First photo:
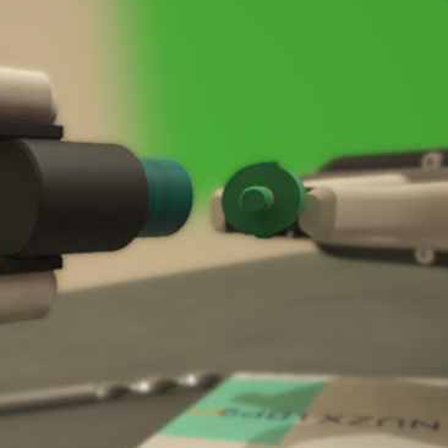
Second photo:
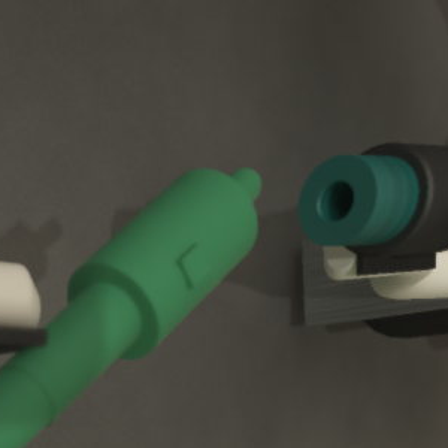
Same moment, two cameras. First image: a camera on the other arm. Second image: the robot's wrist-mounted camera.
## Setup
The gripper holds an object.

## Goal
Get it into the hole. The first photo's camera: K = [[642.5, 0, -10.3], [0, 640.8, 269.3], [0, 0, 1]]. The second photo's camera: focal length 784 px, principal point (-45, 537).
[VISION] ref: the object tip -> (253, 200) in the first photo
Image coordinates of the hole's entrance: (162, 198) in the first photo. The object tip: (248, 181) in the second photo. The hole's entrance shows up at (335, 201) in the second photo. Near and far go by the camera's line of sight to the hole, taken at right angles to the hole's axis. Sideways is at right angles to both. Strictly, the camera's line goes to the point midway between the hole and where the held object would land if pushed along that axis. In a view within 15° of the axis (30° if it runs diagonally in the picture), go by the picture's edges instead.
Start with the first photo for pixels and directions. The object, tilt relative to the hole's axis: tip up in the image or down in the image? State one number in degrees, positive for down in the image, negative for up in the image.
1
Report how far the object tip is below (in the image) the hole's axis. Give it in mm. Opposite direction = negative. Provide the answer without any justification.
0.3
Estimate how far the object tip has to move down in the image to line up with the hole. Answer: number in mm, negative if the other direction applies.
-0.3
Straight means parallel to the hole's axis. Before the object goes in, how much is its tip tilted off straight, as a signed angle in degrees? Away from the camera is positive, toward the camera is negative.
-30°
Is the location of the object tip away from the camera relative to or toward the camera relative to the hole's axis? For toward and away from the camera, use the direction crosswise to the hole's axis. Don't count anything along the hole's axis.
Toward
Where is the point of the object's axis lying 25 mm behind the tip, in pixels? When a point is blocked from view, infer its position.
(271, 198)
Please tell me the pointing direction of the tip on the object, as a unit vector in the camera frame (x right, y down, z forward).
[-0.48, 0.11, -0.87]
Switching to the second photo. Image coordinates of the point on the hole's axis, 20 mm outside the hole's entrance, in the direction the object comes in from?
(222, 202)
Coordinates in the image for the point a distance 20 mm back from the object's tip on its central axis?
(142, 283)
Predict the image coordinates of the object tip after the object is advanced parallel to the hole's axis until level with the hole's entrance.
(332, 183)
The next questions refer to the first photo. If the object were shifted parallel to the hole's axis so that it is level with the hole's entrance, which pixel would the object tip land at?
(175, 200)
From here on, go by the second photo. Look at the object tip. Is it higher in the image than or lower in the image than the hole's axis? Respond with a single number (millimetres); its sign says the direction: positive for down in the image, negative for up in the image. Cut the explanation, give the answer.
-2.0
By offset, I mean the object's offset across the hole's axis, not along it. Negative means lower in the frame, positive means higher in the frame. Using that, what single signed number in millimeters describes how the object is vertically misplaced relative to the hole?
+2.0 mm
